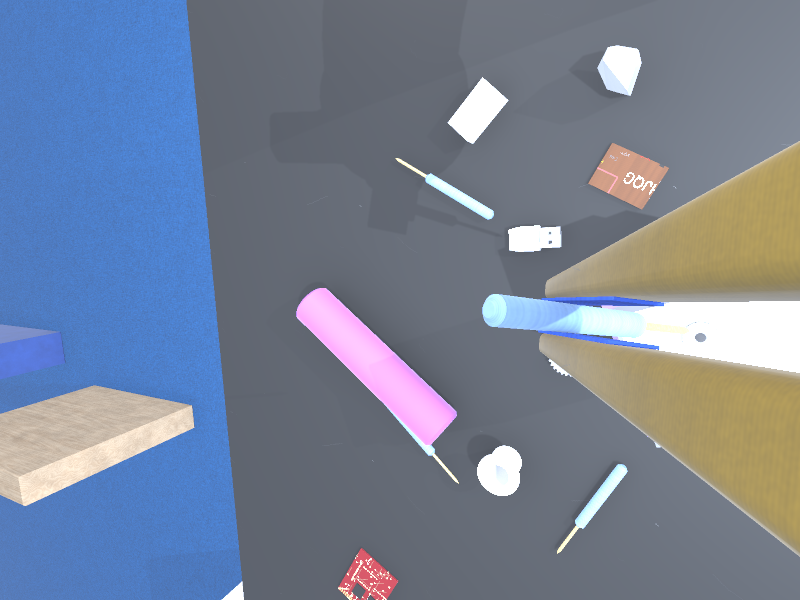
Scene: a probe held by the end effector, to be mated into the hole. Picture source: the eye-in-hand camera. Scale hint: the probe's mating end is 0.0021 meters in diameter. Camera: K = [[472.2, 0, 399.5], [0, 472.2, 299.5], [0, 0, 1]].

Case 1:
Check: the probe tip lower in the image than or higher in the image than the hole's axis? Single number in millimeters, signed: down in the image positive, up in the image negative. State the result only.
-7.4

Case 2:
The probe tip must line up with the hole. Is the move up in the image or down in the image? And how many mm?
7.4 mm down

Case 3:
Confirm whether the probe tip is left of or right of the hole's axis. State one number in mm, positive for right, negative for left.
-5.7

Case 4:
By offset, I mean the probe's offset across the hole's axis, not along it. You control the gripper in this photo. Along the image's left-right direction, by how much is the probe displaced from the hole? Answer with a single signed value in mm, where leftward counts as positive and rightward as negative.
+5.7 mm

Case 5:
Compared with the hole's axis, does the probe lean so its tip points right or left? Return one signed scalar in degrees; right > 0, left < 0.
29.7

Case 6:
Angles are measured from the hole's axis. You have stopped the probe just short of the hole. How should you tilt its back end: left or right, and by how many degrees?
Right, 29.7°

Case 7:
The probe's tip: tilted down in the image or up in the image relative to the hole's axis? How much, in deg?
10.5° down
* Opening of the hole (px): (700, 337)
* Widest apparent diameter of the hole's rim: 11 px
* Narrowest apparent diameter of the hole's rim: 9 px
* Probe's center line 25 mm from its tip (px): (640, 325)
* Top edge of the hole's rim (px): (701, 333)
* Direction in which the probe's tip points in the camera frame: [0.83, 0.09, 0.55]

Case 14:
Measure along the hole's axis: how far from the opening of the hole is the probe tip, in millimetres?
Can't tell exactly when looking along the axis: roughly 16 to 36 mm. A side view would help.
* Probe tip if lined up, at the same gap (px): (710, 359)
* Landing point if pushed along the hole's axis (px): (682, 314)
